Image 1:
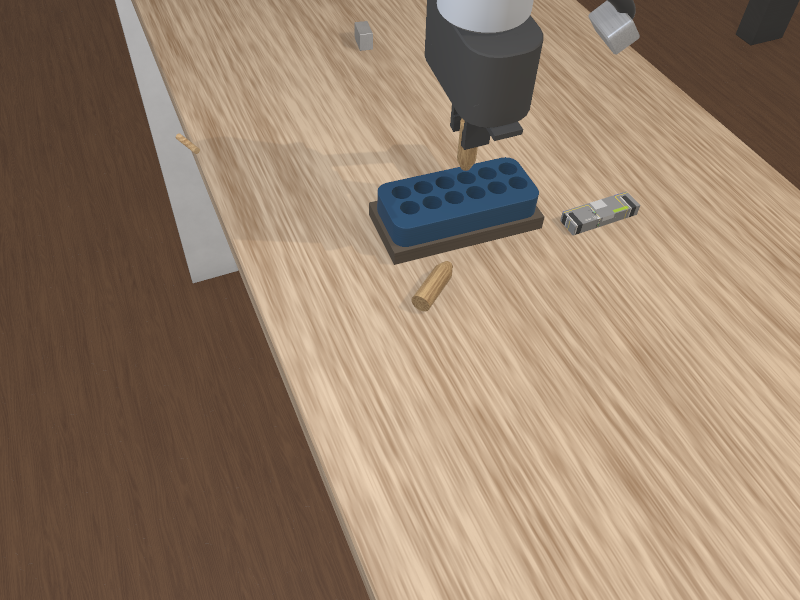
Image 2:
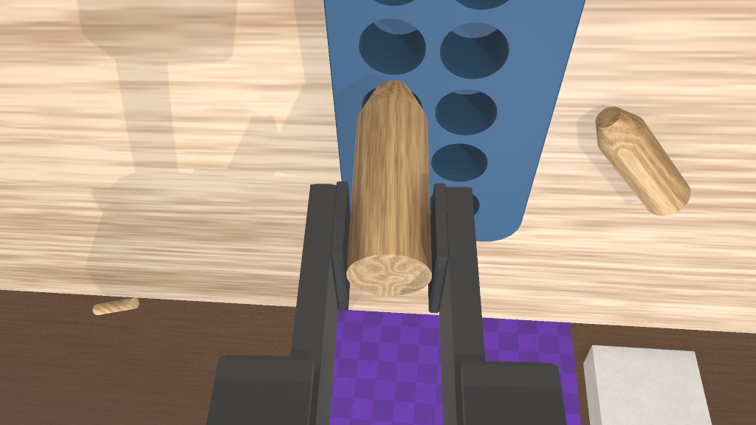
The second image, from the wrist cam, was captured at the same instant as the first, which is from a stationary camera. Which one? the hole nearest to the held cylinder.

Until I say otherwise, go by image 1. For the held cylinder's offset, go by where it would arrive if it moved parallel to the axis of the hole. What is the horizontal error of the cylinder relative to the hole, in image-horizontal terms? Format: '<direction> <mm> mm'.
left 2.0 mm
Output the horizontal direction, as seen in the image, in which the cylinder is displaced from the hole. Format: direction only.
left
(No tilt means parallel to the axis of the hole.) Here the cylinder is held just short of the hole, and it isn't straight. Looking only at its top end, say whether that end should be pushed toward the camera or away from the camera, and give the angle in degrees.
Away from the camera, 5°
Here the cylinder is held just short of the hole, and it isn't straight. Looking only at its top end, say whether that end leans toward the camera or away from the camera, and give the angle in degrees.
Toward the camera, 5°
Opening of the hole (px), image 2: (392, 47)
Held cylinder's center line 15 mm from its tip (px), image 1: (466, 154)
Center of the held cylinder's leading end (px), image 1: (465, 167)
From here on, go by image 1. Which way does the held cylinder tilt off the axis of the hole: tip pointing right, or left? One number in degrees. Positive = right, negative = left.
1
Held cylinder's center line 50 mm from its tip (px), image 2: (389, 269)
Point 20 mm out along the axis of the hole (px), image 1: (468, 160)
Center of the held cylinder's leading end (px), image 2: (392, 93)
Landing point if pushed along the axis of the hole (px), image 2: (397, 57)
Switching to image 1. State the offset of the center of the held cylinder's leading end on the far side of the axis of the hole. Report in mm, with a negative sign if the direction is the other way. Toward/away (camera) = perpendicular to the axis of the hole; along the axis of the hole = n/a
-2.7
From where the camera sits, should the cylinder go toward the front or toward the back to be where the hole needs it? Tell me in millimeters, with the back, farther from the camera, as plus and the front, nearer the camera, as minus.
+2.7 mm
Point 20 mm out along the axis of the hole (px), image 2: (384, 99)
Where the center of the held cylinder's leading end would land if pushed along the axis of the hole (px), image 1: (463, 179)
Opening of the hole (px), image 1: (466, 177)
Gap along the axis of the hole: 14.2 mm
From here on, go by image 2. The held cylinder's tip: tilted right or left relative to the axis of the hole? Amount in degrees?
Left, 5 deg
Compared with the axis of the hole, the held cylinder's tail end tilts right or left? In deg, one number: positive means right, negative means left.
5
